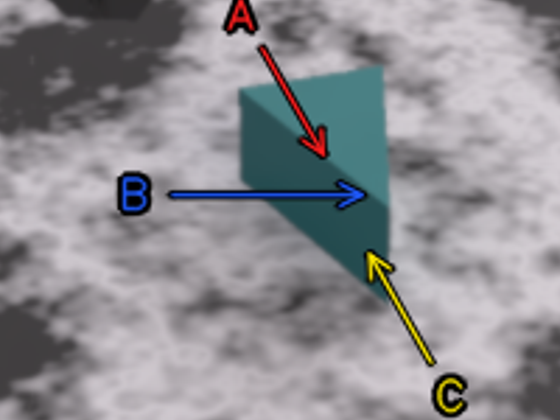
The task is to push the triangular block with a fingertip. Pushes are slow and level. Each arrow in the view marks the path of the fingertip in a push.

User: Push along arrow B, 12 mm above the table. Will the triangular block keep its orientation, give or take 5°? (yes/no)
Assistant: no

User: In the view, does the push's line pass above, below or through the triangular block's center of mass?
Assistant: Below it

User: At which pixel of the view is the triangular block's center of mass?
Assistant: [336, 165]

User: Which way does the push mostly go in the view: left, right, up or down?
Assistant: right

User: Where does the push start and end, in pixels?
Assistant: From [171, 194] to [361, 194]
